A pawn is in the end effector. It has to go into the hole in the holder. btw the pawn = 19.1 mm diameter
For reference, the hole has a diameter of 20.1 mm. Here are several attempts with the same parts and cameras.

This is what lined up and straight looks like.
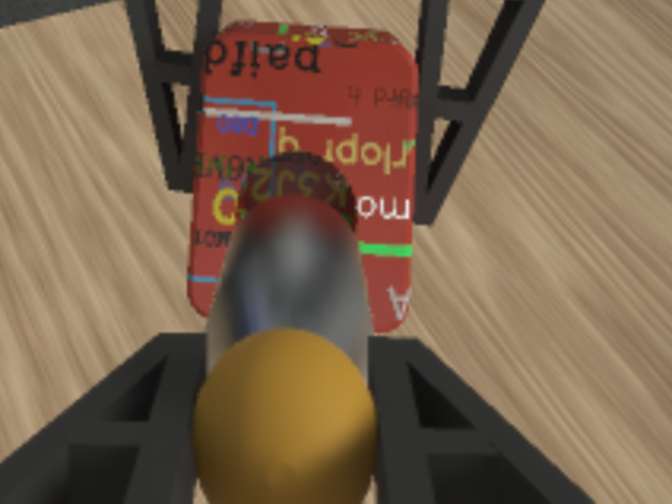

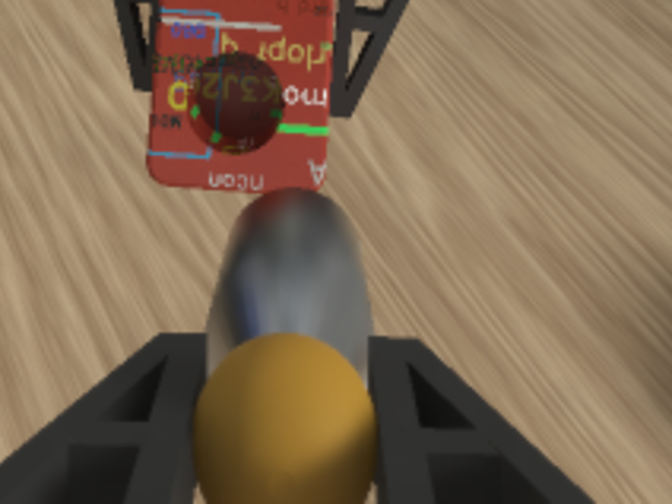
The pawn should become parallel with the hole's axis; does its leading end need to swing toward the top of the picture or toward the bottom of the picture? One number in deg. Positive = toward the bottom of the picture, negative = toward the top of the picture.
2

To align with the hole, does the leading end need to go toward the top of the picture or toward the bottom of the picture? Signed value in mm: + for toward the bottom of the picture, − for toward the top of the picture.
-10.9
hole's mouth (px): (234, 102)
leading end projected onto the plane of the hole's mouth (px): (298, 159)

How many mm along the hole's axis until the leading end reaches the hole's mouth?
Hard to tell from nearly end-on: about 55 to 79 mm. A look from the side would help.

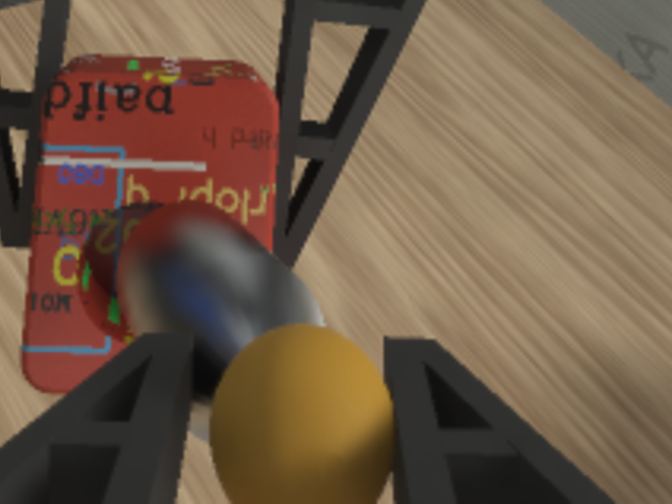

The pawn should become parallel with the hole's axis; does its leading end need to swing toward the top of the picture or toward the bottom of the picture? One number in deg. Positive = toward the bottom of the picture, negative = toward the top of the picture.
0

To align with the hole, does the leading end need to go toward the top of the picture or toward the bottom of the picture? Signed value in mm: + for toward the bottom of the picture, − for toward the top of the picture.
3.9
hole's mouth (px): (144, 272)
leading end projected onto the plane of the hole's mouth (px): (182, 243)
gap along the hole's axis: 15.2 mm

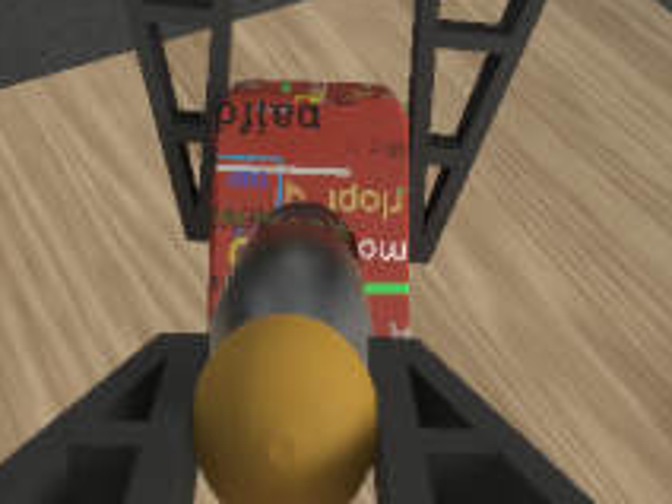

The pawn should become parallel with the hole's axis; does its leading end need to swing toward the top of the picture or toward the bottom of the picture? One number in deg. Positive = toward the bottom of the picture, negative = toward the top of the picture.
-4

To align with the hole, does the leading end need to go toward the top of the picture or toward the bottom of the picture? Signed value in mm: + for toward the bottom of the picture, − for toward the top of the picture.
7.6
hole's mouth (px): (304, 260)
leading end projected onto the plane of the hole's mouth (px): (299, 215)

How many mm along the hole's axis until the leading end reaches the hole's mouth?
Hard to tell from nearly end-on: about 36 to 60 mm. A look from the side would help.

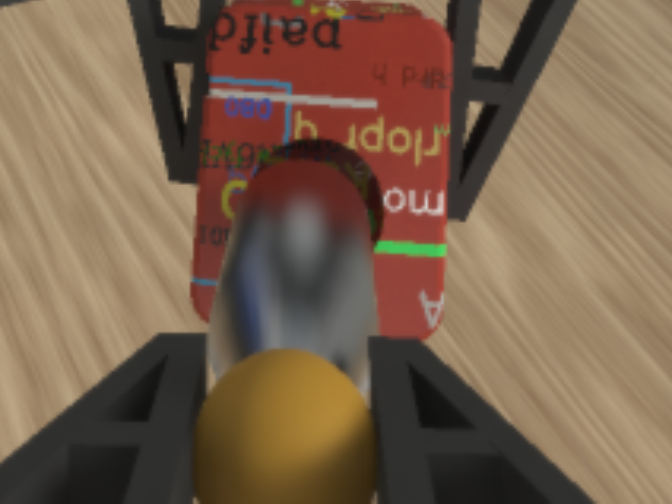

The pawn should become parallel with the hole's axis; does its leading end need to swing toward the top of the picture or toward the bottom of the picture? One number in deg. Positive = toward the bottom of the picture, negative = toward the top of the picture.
7

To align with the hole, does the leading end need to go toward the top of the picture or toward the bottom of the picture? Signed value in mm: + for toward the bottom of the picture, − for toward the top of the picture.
-0.8
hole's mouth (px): (314, 210)
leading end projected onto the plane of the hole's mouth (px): (301, 215)

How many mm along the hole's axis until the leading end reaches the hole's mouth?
Hard to tell from nearly end-on: about 0 to 14 mm. A look from the side would help.
